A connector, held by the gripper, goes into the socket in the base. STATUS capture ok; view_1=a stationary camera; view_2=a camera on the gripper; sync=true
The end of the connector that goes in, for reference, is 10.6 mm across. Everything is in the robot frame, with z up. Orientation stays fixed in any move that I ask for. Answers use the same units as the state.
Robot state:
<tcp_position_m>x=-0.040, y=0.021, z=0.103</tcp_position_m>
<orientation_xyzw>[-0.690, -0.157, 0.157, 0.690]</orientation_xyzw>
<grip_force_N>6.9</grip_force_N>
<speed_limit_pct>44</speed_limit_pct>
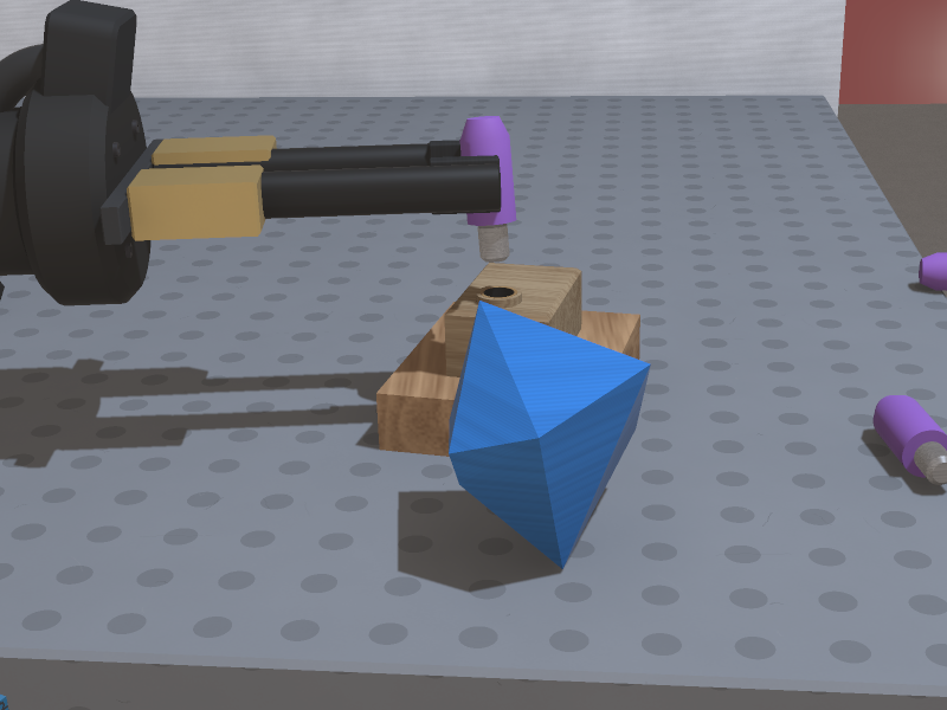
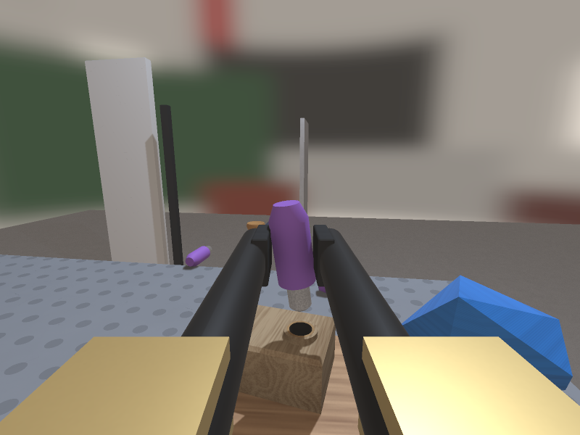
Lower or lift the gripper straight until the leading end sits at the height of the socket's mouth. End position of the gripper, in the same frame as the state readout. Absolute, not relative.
x=-0.040, y=0.021, z=0.091
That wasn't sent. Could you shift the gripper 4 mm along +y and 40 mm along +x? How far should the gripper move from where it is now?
x=0.040, y=0.004, z=0.000
